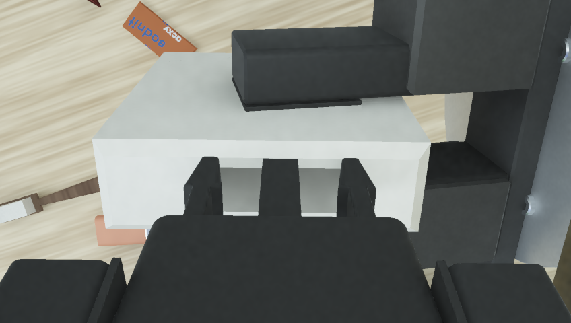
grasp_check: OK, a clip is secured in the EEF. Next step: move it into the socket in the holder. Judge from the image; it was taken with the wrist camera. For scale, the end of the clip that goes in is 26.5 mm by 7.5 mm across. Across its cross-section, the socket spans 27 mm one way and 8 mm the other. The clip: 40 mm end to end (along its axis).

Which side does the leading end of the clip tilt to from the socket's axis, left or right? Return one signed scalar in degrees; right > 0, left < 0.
0.0
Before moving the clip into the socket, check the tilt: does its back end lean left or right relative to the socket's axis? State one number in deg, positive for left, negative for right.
0.0
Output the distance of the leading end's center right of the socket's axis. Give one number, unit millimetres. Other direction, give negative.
0
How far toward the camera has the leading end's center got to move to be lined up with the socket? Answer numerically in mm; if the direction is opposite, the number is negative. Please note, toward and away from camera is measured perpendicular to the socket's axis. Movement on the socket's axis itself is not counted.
-3
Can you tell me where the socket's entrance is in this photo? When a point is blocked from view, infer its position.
x=280, y=190
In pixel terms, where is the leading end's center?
x=280, y=179
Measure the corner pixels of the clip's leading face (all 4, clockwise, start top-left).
x=201, y=156, x=359, y=158, x=355, y=201, x=203, y=200
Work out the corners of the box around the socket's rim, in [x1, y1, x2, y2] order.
[193, 166, 367, 213]
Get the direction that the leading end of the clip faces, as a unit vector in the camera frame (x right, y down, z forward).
[0.00, -0.43, 0.90]
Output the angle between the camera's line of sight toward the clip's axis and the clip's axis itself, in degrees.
27.2 degrees
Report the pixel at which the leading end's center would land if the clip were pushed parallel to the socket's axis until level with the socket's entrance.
x=280, y=175
